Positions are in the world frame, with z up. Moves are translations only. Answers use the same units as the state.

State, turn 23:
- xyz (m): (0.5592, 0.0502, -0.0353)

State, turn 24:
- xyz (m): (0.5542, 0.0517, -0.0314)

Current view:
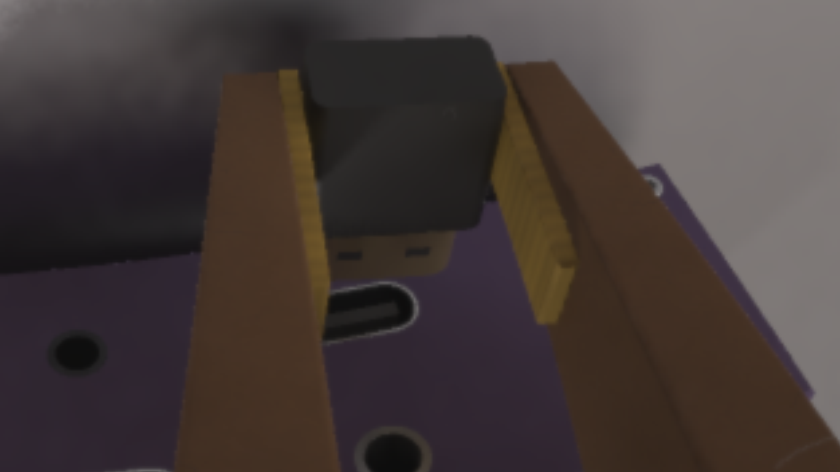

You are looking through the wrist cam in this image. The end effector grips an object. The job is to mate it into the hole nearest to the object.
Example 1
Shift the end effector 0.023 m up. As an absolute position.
(0.5542, 0.0517, -0.0084)
